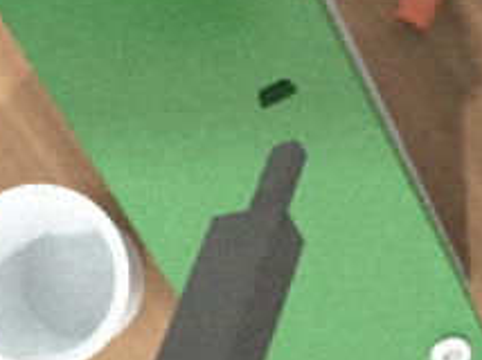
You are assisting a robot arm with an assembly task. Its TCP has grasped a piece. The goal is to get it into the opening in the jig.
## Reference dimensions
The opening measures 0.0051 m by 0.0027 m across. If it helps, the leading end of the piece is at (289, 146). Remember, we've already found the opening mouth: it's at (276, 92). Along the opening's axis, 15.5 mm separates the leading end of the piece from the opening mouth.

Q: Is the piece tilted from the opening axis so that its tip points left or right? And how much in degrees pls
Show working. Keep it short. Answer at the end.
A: Tip at (289, 146)
30 mm back along its center line: (221, 330)
If it were straight, that would be at (336, 292)
The difference has a component of 123.2 px left
At about 10.05 px/mm, that's 123.2 / 10.05 = 12.3 mm
Its rear end leans asin(12.3 / 30) = 24° that way, so its tip points right
Final answer: right, 24 deg
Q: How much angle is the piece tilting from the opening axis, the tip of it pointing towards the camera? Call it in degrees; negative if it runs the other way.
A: 5
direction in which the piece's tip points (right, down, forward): [0.30, -0.67, 0.68]
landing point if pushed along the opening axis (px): (270, 86)
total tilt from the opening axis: 25 deg
